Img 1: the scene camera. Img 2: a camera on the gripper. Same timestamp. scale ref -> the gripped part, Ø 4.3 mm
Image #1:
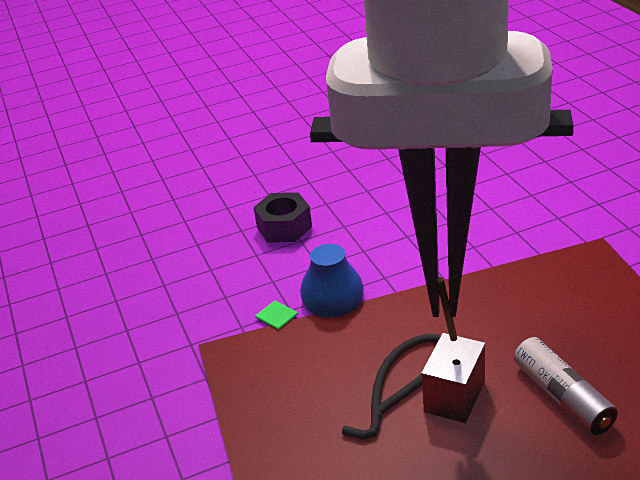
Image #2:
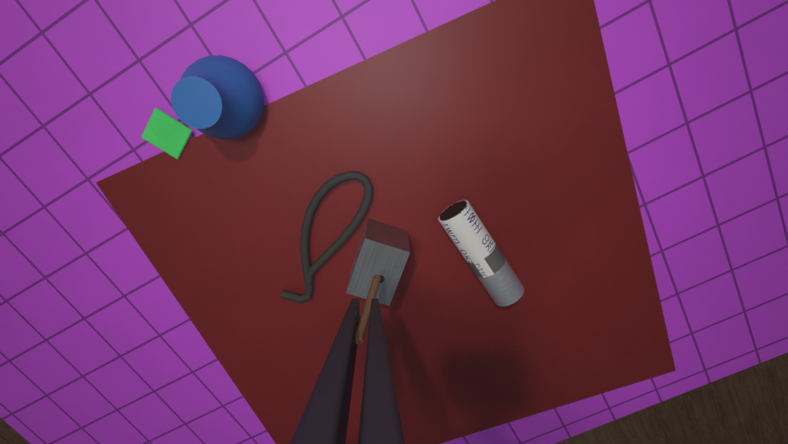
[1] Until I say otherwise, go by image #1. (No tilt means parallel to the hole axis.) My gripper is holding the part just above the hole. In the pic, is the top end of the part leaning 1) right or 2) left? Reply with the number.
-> 2
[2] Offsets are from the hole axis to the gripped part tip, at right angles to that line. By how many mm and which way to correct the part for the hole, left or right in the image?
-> 1 mm right
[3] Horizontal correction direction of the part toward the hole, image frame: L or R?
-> R
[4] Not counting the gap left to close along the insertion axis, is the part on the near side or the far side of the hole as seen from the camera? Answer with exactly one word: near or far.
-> far
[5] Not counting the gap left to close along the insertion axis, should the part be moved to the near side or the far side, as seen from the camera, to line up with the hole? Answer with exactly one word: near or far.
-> near
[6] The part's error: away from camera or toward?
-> Away from the camera.
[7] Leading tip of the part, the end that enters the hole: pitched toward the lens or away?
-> Away
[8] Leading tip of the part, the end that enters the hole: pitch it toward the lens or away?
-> Toward the lens
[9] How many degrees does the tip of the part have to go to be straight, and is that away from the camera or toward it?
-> 5.1°, toward the camera
